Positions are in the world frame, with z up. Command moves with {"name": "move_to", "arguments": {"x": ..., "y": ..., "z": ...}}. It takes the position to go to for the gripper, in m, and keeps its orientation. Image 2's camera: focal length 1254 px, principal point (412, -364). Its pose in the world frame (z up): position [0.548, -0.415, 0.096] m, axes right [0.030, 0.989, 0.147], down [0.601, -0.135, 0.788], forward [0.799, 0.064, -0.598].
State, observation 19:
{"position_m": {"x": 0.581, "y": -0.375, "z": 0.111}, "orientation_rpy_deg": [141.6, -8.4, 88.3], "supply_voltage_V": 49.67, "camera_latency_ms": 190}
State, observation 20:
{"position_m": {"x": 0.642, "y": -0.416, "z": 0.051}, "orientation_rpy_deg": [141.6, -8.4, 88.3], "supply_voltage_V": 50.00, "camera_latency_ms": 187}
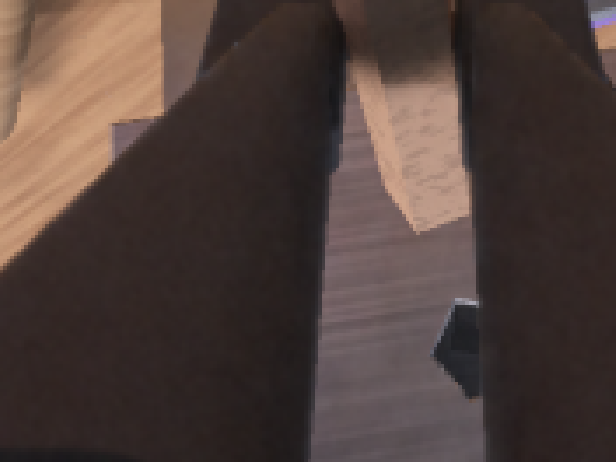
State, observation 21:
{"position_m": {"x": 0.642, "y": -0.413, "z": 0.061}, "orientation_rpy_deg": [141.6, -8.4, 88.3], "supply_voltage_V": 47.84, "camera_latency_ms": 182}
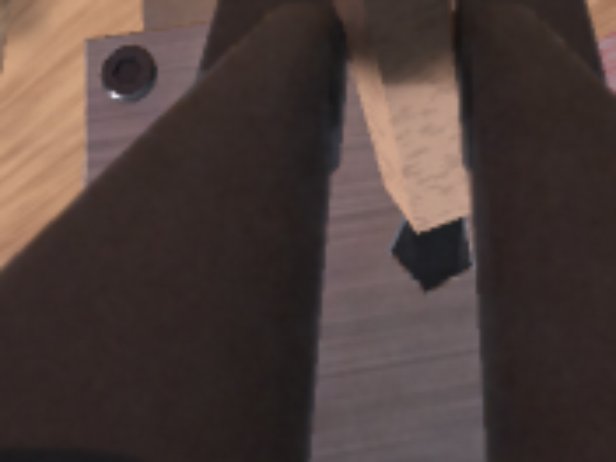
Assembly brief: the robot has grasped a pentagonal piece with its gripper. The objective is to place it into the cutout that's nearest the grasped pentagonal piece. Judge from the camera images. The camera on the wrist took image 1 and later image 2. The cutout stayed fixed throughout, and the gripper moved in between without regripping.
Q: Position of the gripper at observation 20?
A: {"x": 0.642, "y": -0.416, "z": 0.051}
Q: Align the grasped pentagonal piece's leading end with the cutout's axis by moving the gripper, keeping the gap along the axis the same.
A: {"name": "move_to", "arguments": {"x": 0.642, "y": -0.413, "z": 0.062}}
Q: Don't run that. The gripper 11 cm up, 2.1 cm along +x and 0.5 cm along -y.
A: {"name": "move_to", "arguments": {"x": 0.663, "y": -0.418, "z": 0.171}}
